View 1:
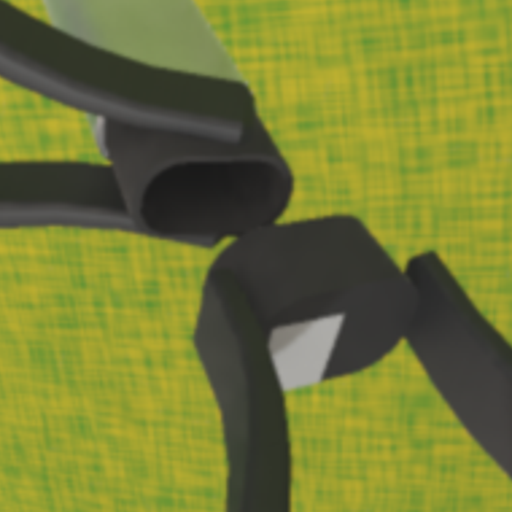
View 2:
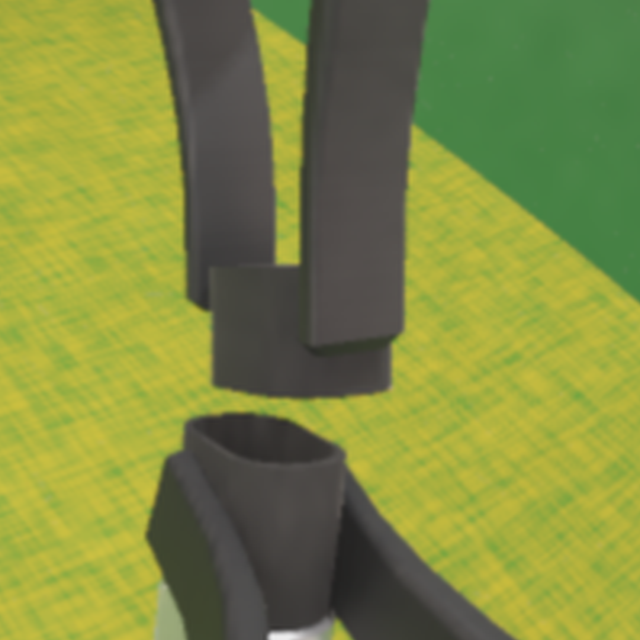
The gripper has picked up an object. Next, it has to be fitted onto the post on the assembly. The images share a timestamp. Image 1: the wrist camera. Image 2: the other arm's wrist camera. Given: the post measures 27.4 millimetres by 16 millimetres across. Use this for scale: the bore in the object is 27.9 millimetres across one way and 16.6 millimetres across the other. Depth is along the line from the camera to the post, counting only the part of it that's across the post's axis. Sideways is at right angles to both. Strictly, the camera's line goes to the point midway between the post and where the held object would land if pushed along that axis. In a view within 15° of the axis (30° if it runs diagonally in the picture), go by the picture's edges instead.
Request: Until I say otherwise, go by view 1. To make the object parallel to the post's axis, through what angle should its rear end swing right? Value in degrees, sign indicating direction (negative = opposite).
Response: -6
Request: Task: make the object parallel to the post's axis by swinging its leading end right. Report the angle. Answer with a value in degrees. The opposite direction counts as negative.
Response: 6
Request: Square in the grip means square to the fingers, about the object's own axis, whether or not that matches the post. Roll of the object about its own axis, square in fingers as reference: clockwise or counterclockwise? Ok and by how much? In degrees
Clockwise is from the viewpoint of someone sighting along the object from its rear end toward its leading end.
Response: 0°
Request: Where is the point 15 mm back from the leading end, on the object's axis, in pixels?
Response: [327, 326]
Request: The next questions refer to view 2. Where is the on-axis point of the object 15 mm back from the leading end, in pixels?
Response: [298, 281]
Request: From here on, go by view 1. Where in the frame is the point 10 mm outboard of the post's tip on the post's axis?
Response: [232, 237]
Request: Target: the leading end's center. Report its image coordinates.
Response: [286, 267]
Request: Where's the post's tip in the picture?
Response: [214, 198]
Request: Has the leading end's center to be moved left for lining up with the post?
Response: yes
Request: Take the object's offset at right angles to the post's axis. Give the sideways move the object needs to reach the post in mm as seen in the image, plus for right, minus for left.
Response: -6 mm
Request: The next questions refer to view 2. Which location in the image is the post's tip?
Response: [262, 437]
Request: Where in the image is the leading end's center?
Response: [298, 387]
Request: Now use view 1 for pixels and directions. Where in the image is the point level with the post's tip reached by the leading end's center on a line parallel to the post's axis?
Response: [282, 259]
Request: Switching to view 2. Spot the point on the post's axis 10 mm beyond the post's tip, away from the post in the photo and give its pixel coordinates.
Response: [268, 360]
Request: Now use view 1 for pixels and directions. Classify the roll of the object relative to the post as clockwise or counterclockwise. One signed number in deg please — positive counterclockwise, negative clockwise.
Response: 1
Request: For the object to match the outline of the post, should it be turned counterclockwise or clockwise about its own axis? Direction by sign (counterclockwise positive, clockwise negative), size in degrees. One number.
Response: -1
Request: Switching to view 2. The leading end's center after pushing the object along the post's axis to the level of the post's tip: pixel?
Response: [297, 403]
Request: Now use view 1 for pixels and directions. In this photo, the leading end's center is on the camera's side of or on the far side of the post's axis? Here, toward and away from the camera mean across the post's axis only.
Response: far side
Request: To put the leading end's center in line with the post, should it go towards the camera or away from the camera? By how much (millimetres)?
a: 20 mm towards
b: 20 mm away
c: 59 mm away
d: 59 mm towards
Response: a
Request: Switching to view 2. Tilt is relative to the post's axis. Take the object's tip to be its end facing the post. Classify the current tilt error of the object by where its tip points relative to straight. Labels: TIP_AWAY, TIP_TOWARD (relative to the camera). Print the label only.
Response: TIP_TOWARD
